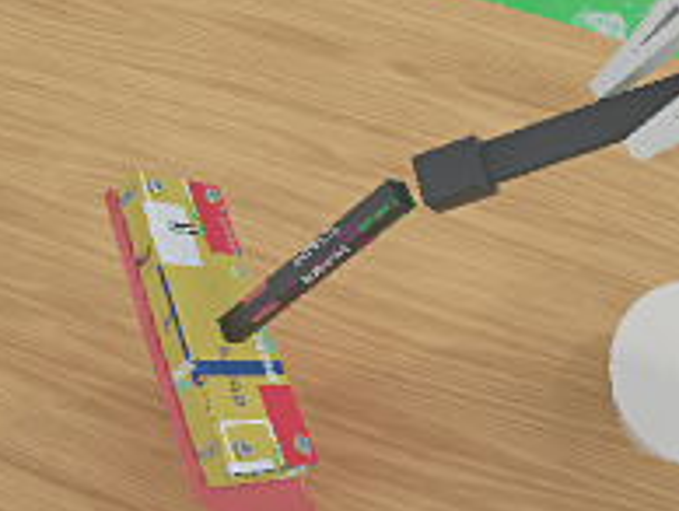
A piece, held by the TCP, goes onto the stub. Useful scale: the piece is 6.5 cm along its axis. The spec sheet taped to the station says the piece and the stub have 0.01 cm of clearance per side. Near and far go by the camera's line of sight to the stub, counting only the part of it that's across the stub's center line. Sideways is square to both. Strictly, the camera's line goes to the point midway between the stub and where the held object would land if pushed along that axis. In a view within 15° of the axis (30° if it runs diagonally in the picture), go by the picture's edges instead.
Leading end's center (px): (424, 186)
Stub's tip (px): (402, 192)
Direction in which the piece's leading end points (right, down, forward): [-0.90, 0.31, 0.32]
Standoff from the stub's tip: 5 mm
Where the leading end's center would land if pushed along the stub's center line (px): (408, 198)
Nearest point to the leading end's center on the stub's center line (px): (418, 180)
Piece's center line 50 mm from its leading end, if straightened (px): (594, 51)
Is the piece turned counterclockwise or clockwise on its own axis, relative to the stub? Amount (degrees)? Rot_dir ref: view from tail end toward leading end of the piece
Can't tell exactly from this view: somewhere between 16 deg clockwise and 16 deg counterclockwise. A closer look or another angle would help.
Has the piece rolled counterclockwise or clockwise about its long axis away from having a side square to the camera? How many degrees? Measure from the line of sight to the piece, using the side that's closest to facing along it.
Hard to tell from this view: probably between 24 deg clockwise and 8 deg counterclockwise. A closer look or another angle would help.
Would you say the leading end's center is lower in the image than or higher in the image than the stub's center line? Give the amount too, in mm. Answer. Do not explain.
Lower, 2 mm
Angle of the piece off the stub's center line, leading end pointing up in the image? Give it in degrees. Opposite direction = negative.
+19
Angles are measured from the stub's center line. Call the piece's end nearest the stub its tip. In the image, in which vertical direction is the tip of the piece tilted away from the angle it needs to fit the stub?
Up
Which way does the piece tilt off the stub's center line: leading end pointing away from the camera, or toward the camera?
Toward
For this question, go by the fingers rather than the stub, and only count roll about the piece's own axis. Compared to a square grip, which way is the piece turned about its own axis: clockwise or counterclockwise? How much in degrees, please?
Can't tell exactly from this view: somewhere between 13 deg clockwise and 19 deg counterclockwise. A closer look or another angle would help.
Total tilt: 21 deg
